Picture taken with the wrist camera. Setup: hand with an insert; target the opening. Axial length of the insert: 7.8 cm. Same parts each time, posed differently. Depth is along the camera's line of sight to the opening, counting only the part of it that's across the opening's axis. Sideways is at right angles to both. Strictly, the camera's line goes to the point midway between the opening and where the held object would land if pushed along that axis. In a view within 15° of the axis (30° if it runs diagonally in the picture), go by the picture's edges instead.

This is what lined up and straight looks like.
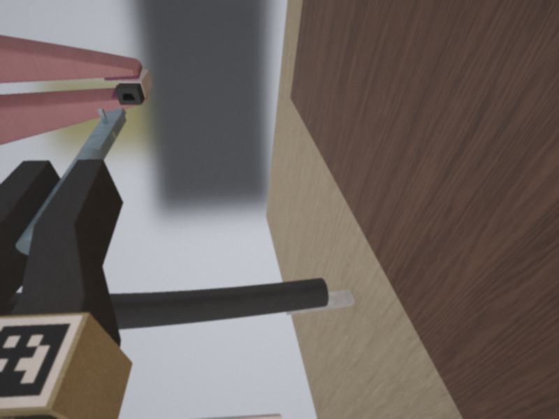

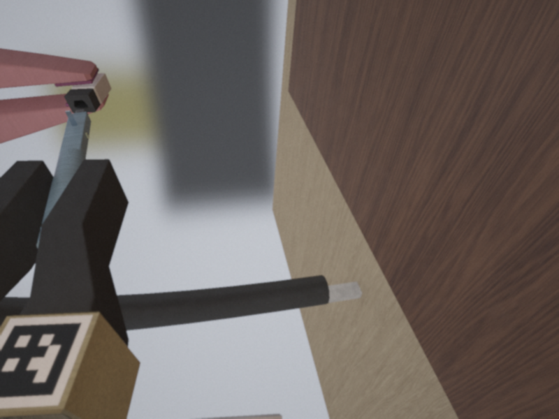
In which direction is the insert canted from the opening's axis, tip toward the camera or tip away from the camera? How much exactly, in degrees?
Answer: Away, 13°

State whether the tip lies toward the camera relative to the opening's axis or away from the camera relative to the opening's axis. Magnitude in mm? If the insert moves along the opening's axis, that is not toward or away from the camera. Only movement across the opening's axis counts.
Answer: Away, 1.9 mm

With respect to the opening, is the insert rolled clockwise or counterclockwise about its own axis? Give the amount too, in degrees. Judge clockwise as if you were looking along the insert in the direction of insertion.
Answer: Clockwise, 2°

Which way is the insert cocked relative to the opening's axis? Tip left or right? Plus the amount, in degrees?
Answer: Left, 10°
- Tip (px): [81, 112]
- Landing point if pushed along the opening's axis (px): [83, 110]

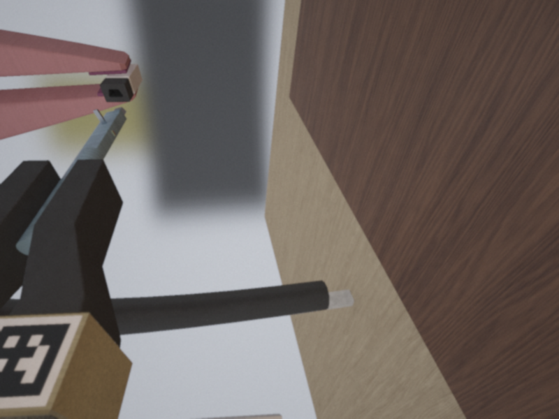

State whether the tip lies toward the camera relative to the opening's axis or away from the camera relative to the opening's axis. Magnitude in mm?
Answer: Away, 5.4 mm

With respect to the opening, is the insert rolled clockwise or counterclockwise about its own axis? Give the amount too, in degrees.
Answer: Counterclockwise, 13°

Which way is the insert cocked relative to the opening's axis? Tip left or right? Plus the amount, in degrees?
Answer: 0°
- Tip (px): [120, 110]
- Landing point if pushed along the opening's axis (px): [120, 109]

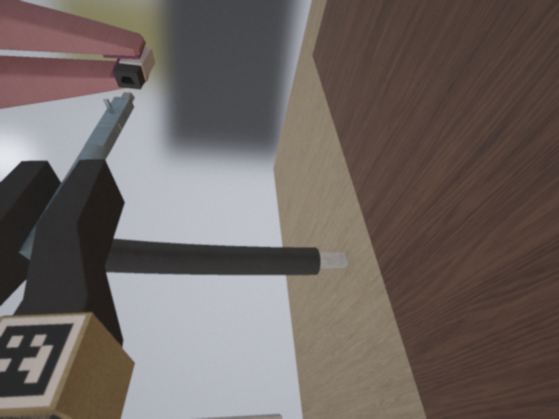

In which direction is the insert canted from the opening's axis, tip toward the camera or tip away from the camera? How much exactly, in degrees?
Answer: 0°

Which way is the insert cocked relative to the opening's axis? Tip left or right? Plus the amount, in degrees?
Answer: 0°
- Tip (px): [128, 94]
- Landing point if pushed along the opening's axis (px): [135, 82]

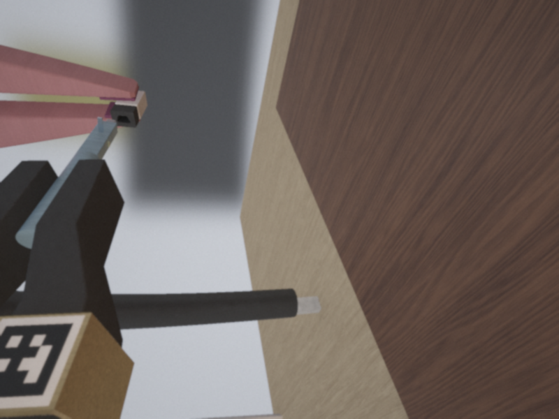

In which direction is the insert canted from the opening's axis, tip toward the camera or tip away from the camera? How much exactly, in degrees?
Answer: Away, 8°
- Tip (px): [111, 122]
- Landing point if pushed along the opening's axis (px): [115, 116]

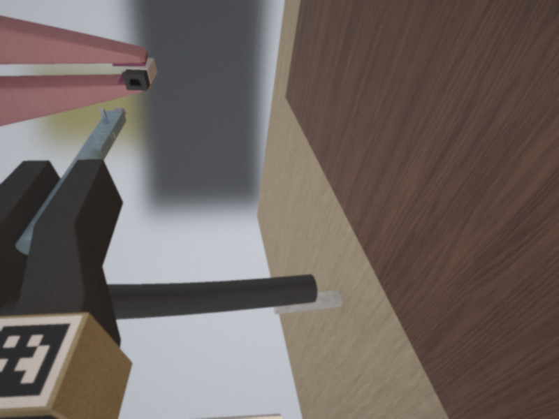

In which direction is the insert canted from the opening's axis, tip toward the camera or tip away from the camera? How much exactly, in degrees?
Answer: 0°

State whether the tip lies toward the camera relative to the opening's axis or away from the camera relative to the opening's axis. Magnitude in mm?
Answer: Away, 1.0 mm

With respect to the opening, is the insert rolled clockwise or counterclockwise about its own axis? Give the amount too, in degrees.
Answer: Clockwise, 1°

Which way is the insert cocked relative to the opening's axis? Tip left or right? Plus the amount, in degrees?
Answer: 0°
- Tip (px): [120, 110]
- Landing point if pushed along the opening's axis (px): [135, 85]

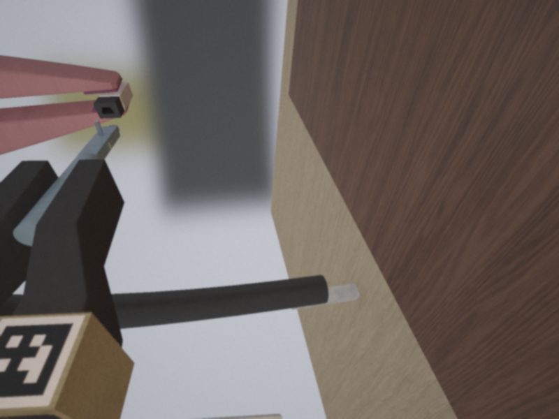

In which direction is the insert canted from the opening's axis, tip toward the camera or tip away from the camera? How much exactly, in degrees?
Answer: Away, 11°
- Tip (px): [113, 127]
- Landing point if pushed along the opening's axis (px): [121, 114]

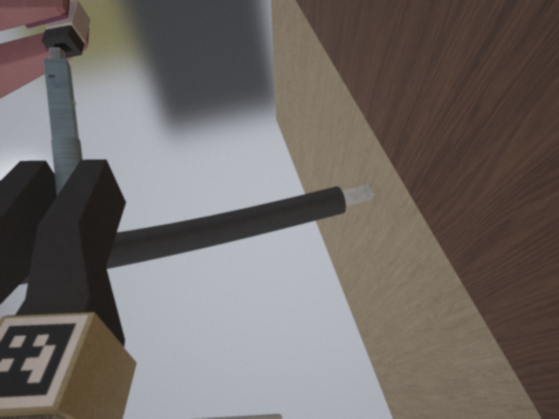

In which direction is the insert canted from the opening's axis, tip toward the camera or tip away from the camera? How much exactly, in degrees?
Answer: Toward, 12°

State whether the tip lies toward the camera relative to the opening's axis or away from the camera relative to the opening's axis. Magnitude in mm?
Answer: Toward, 2.9 mm

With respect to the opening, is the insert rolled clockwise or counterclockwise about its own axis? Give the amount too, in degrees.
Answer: Clockwise, 21°

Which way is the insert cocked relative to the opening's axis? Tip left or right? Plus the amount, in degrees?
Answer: Left, 16°
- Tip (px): [55, 49]
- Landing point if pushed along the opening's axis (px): [59, 39]
